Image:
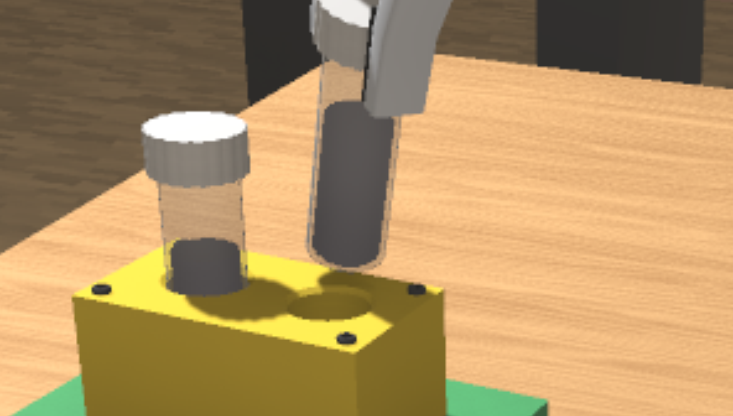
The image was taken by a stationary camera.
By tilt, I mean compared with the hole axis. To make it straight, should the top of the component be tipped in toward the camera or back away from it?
It should be tipped 15 degrees back away from the camera.
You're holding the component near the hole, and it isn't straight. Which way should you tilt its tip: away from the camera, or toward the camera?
toward
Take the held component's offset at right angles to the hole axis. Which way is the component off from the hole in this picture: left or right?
right
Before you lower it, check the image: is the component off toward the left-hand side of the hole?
No
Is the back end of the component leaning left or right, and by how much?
Right, 7°
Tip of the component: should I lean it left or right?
Right.
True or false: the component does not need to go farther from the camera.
True
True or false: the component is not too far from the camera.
False
